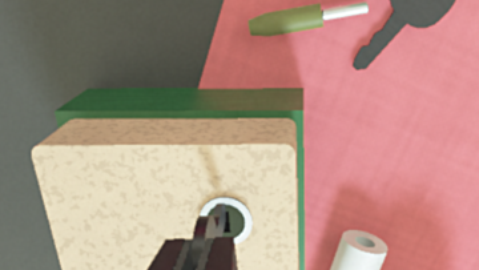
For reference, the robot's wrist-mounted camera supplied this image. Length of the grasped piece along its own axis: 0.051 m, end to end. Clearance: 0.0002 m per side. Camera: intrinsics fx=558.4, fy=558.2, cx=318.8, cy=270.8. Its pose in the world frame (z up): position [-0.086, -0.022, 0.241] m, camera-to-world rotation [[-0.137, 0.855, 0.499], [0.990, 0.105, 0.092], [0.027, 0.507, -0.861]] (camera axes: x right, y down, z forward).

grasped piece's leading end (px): (221, 206)
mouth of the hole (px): (225, 222)
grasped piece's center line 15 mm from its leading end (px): (216, 226)
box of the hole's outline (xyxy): [220, 211, 230, 232]
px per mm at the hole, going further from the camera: 2.6
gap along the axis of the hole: 3 mm
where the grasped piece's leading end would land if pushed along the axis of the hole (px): (222, 203)
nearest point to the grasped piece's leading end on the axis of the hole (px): (224, 225)
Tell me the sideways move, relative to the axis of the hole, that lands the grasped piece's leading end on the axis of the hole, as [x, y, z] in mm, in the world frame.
[6.9, 1.4, 0.0]
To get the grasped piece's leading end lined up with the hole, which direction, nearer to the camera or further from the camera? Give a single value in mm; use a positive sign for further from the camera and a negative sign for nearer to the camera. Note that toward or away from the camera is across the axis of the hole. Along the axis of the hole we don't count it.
7
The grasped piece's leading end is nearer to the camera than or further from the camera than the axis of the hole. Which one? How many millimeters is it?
7 mm nearer
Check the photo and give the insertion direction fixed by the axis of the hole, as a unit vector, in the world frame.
[0.00, 0.00, -1.00]
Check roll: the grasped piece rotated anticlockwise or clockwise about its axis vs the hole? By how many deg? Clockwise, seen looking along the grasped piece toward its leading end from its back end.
1° anticlockwise
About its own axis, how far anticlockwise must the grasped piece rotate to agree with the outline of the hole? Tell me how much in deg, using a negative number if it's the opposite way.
-1
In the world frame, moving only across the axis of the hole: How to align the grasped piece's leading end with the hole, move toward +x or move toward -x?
+x
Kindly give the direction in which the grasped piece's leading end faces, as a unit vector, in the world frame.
[0.00, -0.03, -1.00]
